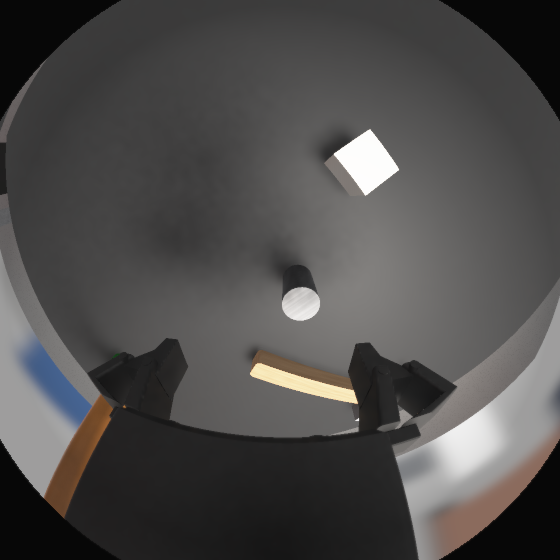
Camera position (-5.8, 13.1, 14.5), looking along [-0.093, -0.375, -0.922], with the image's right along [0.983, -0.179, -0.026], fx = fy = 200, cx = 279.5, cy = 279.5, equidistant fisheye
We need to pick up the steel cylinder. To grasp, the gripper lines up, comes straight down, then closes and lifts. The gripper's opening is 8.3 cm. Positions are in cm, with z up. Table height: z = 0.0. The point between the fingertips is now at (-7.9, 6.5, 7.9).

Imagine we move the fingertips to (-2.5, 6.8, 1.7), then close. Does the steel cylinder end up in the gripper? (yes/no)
no

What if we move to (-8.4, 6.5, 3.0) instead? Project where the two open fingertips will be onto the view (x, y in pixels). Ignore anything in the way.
(206, 307) and (325, 308)

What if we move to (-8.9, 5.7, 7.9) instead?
(175, 365) and (331, 373)

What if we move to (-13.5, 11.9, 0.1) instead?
(149, 241) and (240, 235)

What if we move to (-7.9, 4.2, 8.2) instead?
(199, 388) and (350, 391)
